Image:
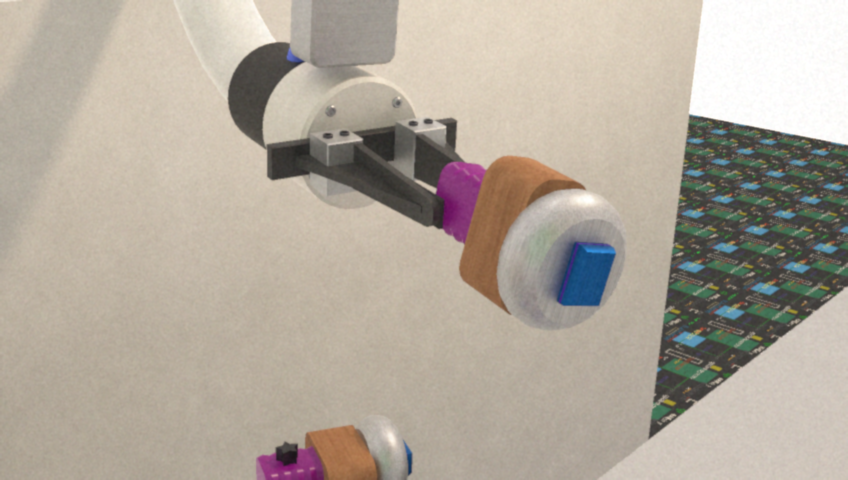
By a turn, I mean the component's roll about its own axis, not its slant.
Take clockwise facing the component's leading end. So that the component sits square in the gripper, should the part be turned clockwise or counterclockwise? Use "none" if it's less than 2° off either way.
counterclockwise
